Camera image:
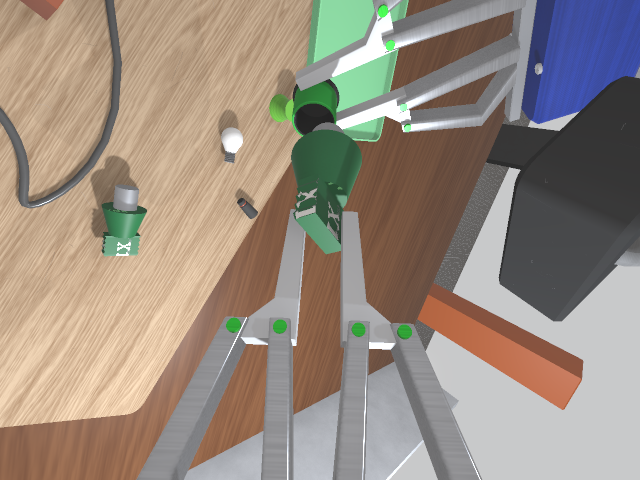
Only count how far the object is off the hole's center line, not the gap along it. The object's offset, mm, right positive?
8 mm
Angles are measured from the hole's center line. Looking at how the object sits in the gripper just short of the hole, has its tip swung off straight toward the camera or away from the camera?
Its tip has swung 3° away from the camera.
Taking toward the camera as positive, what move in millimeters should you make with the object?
2 mm
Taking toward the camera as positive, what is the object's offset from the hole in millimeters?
-2 mm
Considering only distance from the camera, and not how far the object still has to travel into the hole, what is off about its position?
It is too far from the camera
